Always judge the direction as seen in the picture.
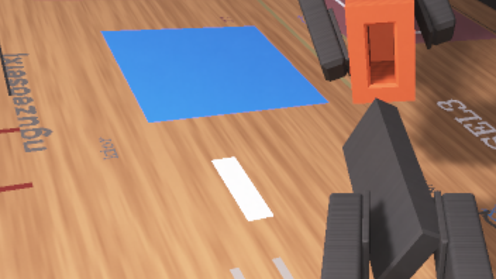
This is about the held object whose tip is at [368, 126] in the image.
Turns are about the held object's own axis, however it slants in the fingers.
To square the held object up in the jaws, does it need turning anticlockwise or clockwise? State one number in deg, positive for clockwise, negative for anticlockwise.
-32

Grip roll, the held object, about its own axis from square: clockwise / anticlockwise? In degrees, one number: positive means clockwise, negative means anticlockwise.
+32
